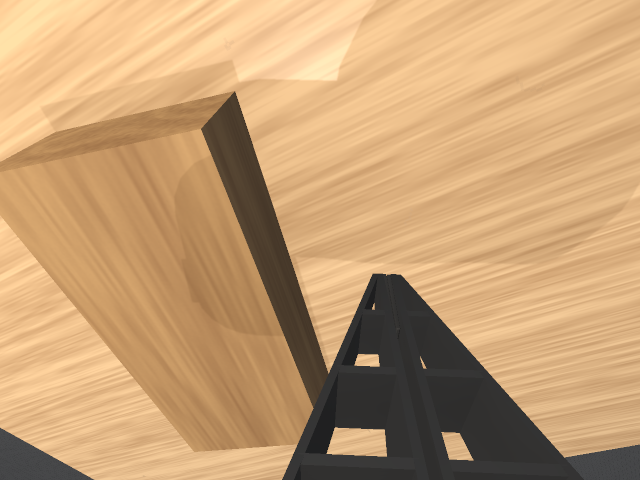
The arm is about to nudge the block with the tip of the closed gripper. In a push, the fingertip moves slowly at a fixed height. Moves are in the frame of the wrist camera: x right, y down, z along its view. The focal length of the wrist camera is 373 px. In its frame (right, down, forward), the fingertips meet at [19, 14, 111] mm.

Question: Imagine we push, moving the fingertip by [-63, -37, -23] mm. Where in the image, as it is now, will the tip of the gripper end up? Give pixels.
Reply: [132, 140]

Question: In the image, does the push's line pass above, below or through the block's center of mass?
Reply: Above it

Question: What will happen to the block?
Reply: It slides, and turns counterclockwise by about 25° (seen from above).

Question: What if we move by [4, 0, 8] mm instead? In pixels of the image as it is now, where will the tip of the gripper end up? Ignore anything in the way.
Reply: [392, 283]

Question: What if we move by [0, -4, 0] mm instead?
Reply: [384, 271]

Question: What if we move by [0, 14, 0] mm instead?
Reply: [384, 334]

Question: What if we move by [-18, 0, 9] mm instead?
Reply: [323, 283]

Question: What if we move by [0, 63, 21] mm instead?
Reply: [374, 456]
